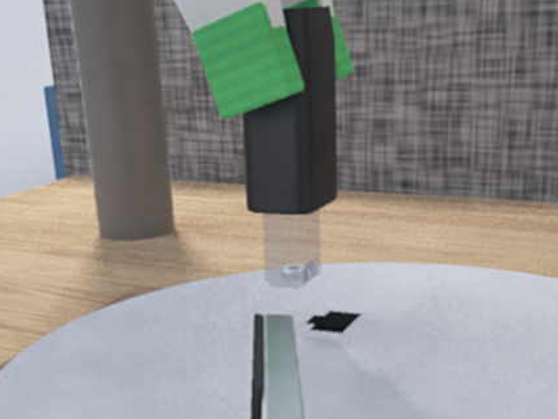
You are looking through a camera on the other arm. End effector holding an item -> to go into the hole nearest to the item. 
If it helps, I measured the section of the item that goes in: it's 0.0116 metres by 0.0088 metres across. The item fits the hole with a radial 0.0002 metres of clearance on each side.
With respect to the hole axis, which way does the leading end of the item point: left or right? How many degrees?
0°
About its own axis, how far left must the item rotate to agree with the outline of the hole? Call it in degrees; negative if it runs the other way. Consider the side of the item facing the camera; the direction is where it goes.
0
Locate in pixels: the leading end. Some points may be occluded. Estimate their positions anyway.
(295, 280)
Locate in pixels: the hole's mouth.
(335, 321)
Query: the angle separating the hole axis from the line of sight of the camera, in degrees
70
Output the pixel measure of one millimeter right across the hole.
4.9
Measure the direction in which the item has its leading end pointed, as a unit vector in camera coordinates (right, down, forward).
[0.05, 0.93, 0.37]
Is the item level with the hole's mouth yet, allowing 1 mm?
No
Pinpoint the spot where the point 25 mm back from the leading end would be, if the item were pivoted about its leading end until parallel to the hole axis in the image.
(290, 154)
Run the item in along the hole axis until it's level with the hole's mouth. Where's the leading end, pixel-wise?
(297, 326)
